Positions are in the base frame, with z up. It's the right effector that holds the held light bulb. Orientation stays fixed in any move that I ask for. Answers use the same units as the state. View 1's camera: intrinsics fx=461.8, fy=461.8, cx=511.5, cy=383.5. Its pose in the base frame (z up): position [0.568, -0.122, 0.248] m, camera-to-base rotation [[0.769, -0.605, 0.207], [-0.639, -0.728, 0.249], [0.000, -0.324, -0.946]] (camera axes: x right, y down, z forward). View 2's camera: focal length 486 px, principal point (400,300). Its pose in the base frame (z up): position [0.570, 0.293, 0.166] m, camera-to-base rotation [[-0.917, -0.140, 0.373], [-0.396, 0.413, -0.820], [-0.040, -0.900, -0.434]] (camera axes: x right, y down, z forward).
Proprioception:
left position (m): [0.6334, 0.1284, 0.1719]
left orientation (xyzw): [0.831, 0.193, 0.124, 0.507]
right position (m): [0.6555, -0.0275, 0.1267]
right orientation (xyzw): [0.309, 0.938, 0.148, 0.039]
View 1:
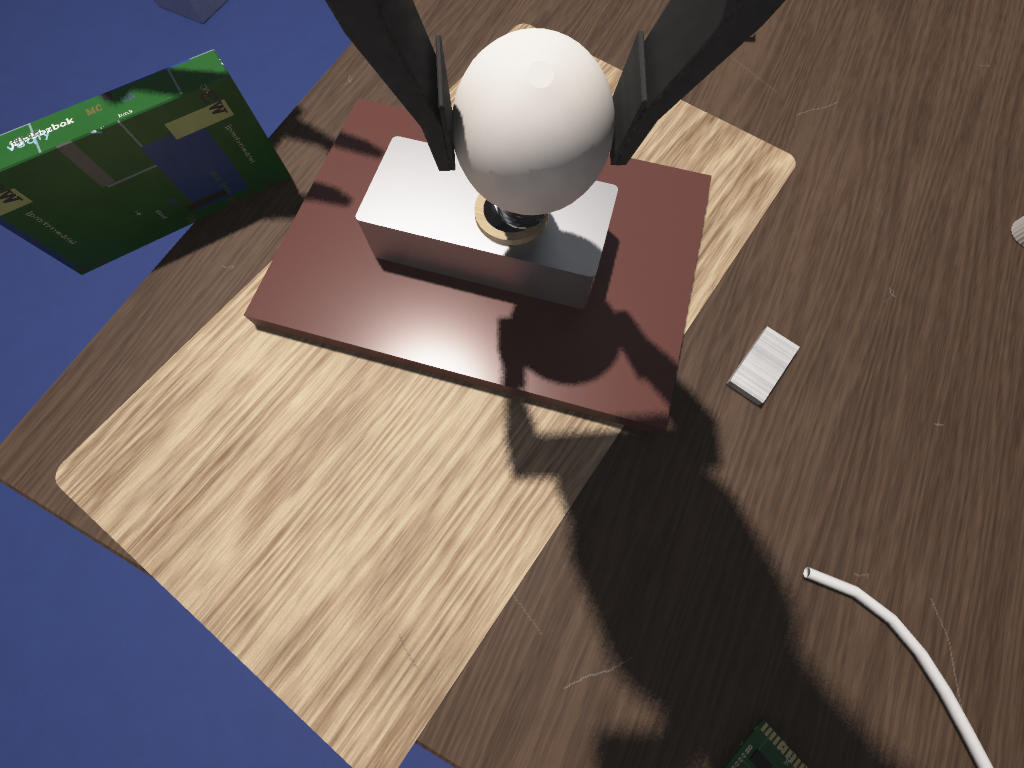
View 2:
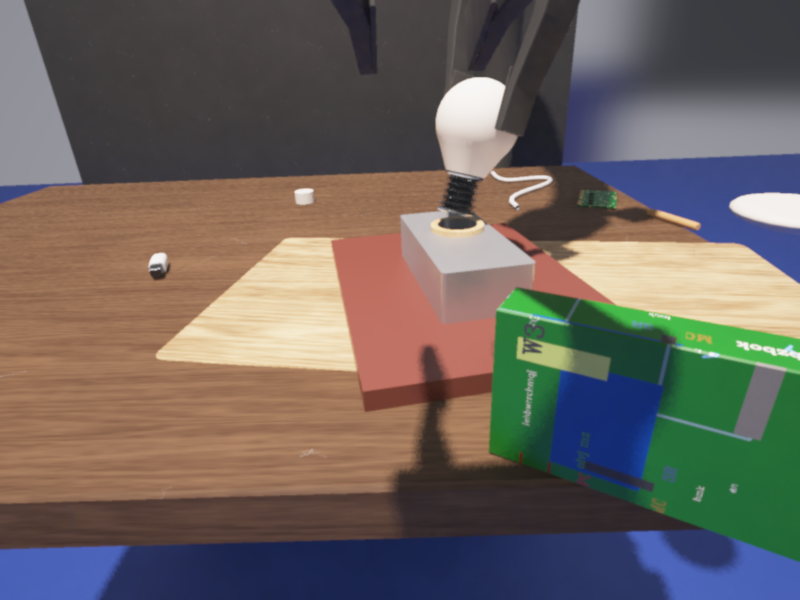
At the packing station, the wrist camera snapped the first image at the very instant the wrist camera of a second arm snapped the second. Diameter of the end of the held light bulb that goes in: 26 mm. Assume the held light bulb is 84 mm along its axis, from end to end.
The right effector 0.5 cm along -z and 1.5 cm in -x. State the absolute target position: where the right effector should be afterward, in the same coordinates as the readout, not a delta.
[0.6405, -0.0275, 0.1217]
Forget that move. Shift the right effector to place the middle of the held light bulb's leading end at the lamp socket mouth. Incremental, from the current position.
[-0.0028, 0.0044, -0.0061]
